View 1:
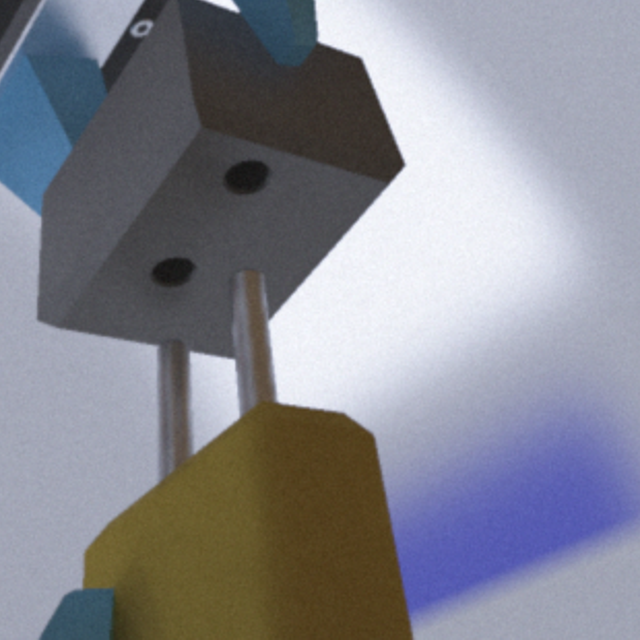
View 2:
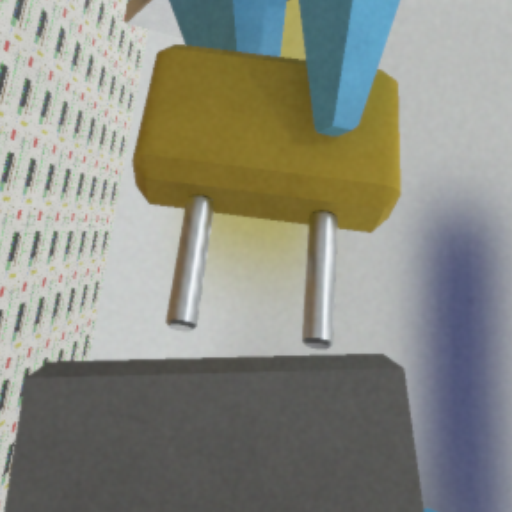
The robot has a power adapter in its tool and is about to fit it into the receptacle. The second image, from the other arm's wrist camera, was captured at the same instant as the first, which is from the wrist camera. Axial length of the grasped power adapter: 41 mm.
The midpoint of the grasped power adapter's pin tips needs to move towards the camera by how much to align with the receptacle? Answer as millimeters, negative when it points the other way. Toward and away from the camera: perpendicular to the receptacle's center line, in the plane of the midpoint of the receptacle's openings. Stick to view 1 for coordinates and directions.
9.9

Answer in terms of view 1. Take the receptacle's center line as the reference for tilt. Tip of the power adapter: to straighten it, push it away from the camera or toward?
Away

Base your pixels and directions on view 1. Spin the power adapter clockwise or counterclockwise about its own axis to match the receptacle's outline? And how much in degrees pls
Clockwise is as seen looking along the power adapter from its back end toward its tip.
Clockwise, 1°

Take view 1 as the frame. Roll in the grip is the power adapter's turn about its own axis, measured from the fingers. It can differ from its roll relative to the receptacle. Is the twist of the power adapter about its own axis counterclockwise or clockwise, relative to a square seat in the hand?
Clockwise

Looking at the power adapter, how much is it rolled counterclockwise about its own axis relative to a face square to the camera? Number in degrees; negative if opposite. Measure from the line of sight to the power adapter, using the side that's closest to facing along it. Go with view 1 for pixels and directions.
-31

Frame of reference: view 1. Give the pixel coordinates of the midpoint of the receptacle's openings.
(209, 226)

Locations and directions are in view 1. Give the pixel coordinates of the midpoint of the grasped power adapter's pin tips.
(207, 312)

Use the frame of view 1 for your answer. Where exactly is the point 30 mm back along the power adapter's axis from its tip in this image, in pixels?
(226, 610)

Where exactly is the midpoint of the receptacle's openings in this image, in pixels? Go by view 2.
(179, 374)

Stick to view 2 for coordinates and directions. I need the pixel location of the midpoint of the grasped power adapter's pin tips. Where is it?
(248, 337)

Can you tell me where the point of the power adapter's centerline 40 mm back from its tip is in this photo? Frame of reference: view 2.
(275, 79)

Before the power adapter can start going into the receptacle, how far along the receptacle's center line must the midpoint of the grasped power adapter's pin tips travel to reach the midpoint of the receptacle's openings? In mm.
5.0 mm

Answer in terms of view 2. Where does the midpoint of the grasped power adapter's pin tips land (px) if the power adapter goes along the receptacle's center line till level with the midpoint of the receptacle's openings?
(249, 379)

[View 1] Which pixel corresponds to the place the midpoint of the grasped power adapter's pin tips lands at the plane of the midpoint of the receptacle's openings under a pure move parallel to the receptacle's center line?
(203, 276)
